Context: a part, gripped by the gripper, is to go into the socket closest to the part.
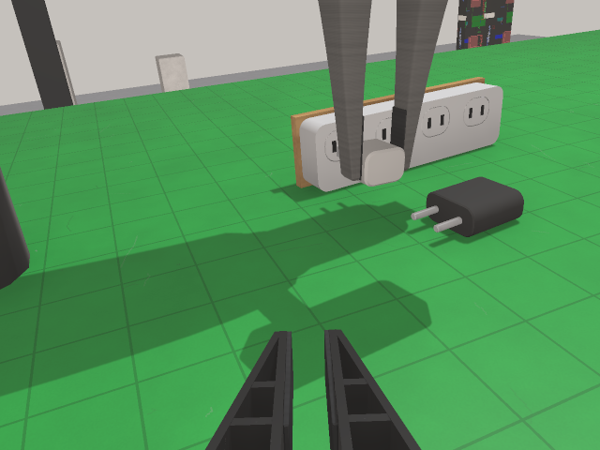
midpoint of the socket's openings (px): (342, 144)
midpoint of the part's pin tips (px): (345, 149)
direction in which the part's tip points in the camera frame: [-0.49, -0.36, 0.80]
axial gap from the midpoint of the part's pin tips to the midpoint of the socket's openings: 17.4 mm
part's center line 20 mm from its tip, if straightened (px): (363, 157)
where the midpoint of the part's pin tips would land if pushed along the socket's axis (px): (331, 143)
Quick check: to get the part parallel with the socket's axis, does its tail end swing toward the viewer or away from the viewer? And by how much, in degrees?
0°
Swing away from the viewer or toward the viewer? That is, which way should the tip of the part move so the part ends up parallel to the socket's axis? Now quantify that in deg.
0°
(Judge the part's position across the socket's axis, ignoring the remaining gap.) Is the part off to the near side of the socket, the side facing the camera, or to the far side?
near
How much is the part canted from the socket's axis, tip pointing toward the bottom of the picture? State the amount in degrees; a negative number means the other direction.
0
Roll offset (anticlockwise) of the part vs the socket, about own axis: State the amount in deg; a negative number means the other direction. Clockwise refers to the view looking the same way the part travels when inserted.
-4
